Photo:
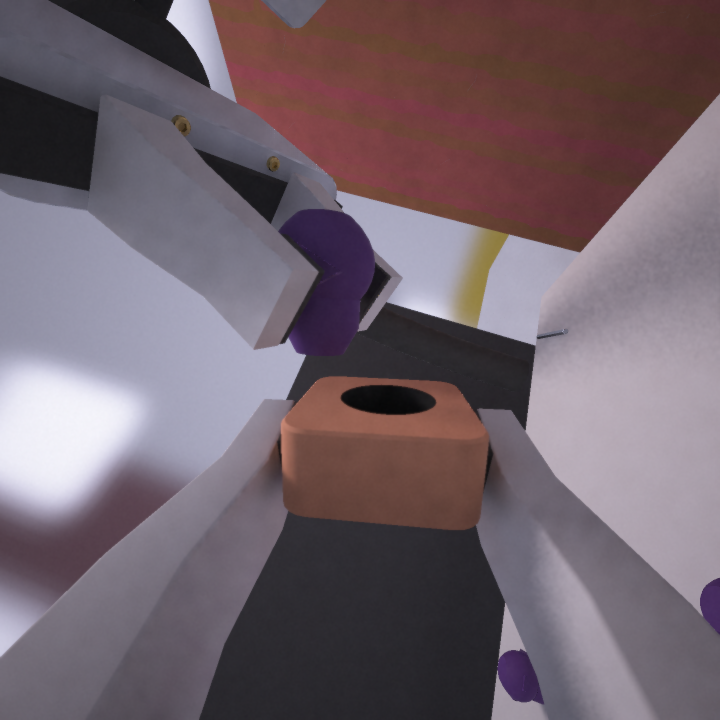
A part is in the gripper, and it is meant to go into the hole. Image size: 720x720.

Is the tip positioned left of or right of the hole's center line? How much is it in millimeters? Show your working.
Tip at (320, 352), hole at (387, 397)
Gap along the axis ≈ 6.8 mm
Pushed straight in, it lands at (320, 374)
Its miss has a component of 67.2 px left
Scale that way ≈ 3.65 px/mm
Offset = 67.2 / 3.65 = 18.4 mm
Answer: left, 18.4 mm

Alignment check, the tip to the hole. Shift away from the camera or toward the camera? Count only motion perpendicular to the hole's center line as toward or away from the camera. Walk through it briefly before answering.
Tip at (320, 352), hole at (387, 397)
Gap along the axis ≈ 6.8 mm
Pushed straight in, it lands at (320, 374)
Its miss has a component of 22.1 px away from the camera
Scale that way ≈ 1.0 px/mm
Offset = 22.1 / 1.0 = 22.1 mm
Answer: toward

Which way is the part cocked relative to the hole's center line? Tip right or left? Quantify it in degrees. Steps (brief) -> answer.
Tip at (320, 352)
30 mm back along its center line: (323, 248)
If it were straight, that would be at (320, 248)
The difference has a component of 2.9 px right
At about 3.52 px/mm, that's 2.9 / 3.52 = 0.8 mm
Its back end leans asin(0.8 / 30) = 2° that way, so its tip points left
Answer: left, 2 degrees

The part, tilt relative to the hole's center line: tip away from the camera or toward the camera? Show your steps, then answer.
If it were straight, the part would be seen about 80° from end-on
It's seen about 82° from end-on
Its back end leans 82 - 80 = 2° away from the camera, so its tip points toward the camera
Answer: toward

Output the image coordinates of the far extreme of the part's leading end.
(322, 349)

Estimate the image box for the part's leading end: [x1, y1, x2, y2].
[296, 349, 343, 356]

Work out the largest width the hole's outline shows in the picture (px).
96 px

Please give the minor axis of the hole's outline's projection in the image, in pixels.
30 px

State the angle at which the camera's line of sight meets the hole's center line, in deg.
72 degrees

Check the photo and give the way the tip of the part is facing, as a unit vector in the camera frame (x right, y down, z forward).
[-0.05, 0.99, 0.16]

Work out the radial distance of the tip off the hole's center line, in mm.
28.7 mm
